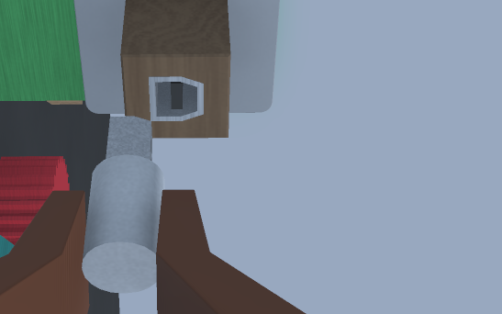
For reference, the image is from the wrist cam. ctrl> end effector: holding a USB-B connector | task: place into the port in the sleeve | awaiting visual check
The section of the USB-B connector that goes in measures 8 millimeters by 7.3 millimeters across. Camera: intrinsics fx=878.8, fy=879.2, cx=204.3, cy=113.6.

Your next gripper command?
Move the USB-B connector 8.0 mm right. Then guide it straight in.
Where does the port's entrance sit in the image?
[176, 99]
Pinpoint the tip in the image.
[131, 132]
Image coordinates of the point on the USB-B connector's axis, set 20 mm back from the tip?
[125, 213]
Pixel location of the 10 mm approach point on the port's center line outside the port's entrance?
[176, 134]
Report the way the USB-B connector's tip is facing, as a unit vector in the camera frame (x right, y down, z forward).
[-0.01, -0.65, 0.76]
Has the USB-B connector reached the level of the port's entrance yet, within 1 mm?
No
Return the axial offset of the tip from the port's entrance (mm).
9.8
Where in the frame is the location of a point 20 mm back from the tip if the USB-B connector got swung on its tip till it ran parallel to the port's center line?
[125, 214]
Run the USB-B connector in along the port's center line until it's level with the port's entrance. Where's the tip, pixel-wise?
[134, 97]
